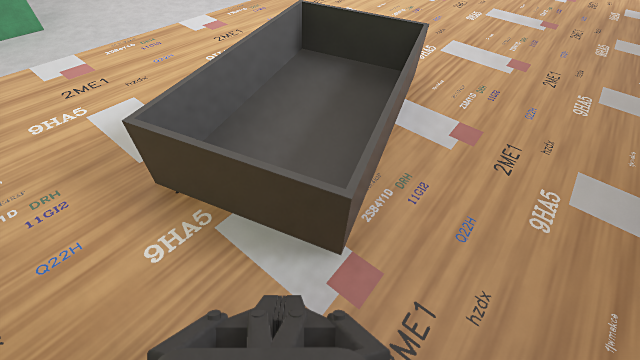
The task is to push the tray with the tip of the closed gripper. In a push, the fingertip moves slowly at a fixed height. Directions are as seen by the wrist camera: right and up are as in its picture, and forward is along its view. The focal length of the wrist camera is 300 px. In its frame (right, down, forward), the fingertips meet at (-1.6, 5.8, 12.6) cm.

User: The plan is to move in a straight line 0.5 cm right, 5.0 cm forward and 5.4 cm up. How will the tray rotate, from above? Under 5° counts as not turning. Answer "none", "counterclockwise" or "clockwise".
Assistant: none
